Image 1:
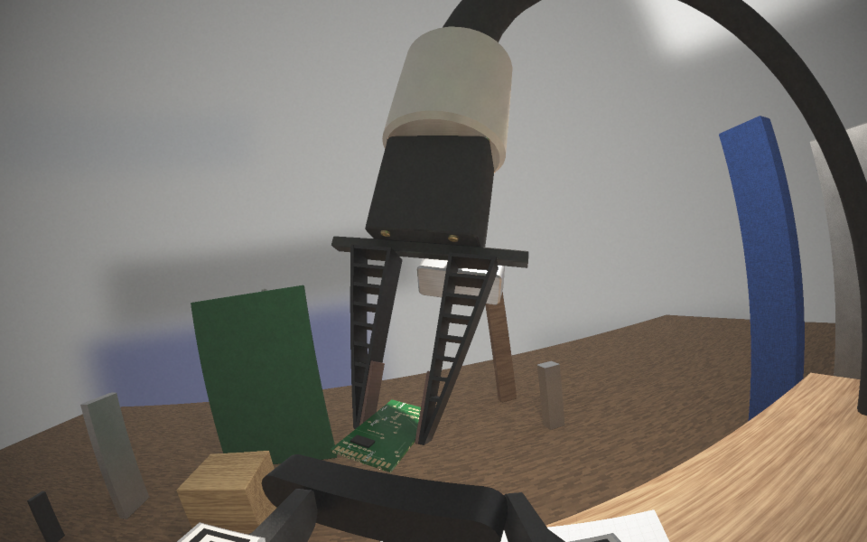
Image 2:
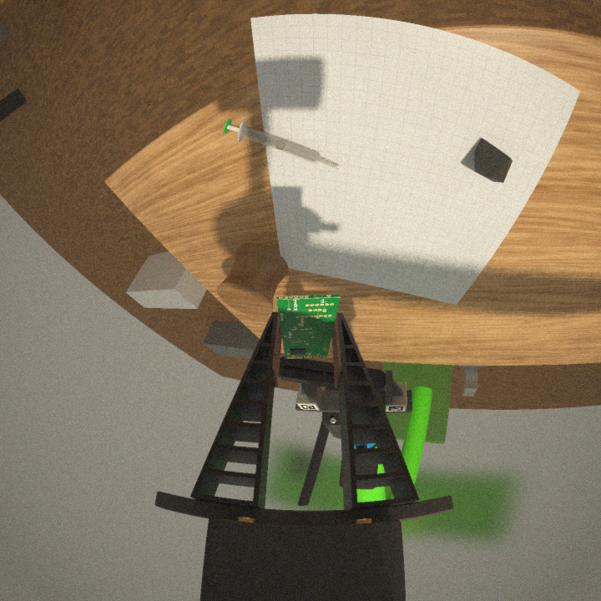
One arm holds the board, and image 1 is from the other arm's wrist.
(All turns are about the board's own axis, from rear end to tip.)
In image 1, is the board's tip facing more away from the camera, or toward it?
toward

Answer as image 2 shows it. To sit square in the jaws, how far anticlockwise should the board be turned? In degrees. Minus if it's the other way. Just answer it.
-4

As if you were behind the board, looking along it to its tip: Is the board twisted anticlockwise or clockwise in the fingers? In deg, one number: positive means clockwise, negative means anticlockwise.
-4

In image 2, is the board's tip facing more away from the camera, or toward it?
away
